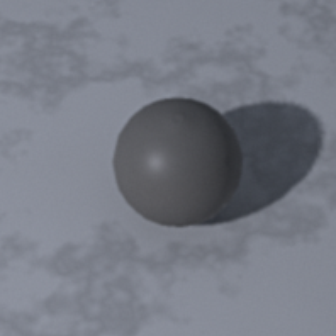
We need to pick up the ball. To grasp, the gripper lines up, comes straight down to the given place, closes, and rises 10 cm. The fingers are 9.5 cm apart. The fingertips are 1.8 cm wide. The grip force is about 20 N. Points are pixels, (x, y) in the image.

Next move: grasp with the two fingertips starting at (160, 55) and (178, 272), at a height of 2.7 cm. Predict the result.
It's held firmly, and lifts cleanly.
